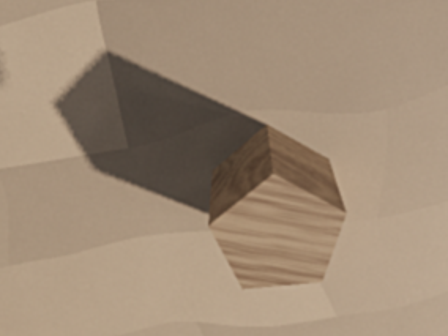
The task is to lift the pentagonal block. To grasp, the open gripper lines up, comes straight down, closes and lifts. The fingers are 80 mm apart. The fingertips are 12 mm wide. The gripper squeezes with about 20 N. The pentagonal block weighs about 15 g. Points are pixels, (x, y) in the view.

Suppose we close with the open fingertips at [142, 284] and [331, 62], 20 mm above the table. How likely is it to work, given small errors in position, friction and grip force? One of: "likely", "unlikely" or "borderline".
likely
